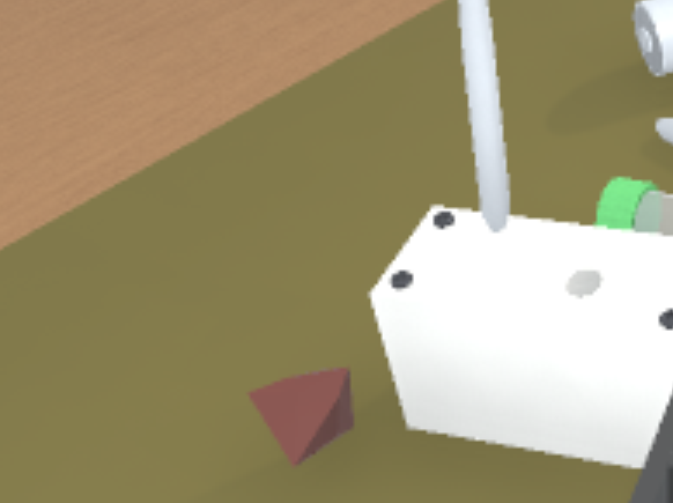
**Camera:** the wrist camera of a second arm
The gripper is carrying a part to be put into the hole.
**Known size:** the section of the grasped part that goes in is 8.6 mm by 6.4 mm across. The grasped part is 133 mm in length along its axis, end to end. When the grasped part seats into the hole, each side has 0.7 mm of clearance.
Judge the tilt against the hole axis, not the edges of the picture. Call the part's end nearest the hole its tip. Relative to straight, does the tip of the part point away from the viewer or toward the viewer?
toward
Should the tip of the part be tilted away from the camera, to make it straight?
Yes
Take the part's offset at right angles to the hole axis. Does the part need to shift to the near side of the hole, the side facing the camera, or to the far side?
near
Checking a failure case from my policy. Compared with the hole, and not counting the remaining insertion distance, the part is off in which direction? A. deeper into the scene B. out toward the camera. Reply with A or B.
A
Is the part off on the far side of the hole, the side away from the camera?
Yes
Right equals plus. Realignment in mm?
17.0 mm
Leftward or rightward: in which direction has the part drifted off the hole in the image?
Leftward
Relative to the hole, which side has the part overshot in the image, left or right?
Left
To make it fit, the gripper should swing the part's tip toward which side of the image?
Right
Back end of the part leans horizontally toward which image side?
Right
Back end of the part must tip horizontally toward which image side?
Left
